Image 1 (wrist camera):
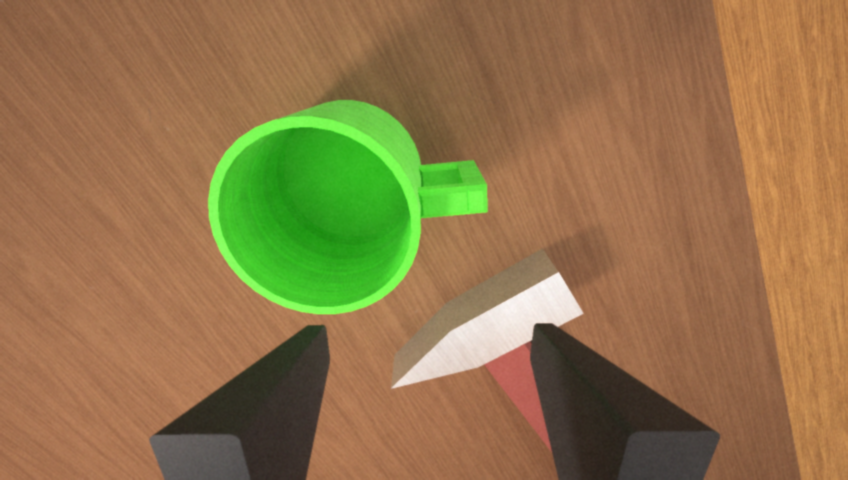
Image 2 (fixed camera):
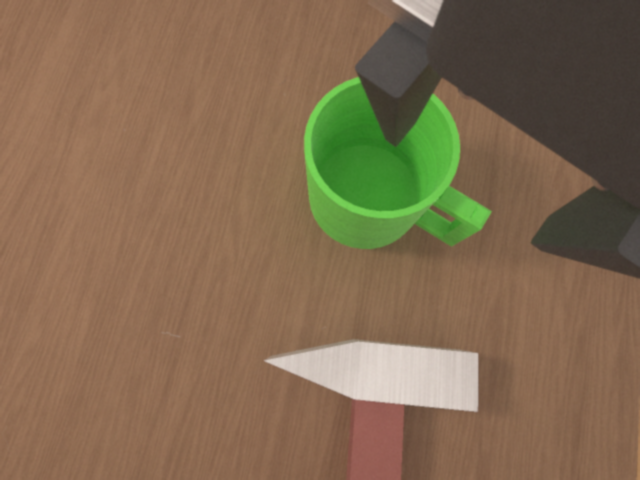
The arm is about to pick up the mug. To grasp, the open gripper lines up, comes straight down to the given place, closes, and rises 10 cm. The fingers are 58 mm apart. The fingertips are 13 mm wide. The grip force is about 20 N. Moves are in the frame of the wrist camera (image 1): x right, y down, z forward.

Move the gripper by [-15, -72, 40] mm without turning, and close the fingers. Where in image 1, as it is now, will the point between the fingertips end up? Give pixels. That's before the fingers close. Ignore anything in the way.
[389, 128]

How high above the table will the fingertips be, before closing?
64 mm

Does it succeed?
No
